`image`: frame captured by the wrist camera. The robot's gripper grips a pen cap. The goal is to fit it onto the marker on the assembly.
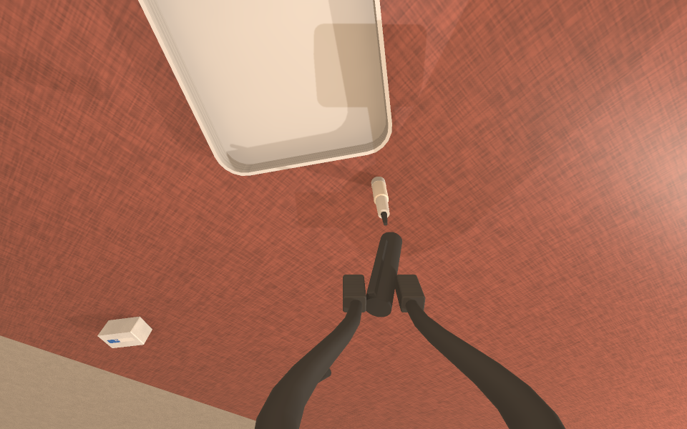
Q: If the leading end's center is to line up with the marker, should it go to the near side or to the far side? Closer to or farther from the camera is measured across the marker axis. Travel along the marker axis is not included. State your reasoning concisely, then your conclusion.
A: Leading end at (391, 240), marker at (385, 224)
Gap along the axis ≈ 30.8 mm
Pushed straight on, it lands at (385, 207)
Its miss has a component of 16.4 px to the near side
Scale that way ≈ 1.24 px/mm
Offset = 16.4 / 1.24 = 13.2 mm
Answer: far side
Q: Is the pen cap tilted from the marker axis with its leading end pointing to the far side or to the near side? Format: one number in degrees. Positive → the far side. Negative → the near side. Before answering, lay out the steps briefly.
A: Leading end at (391, 240)
30 mm back along its center line: (383, 280)
If it were straight, that would be at (399, 283)
The difference has a component of 3.6 px to the near side
At about 1.44 px/mm, that's 3.6 / 1.44 = 2.5 mm
Its tail end leans asin(2.5 / 30) = 5° that way, so its leading end points to the far side
Answer: 5
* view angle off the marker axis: 39 degrees
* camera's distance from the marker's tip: 19.8 cm
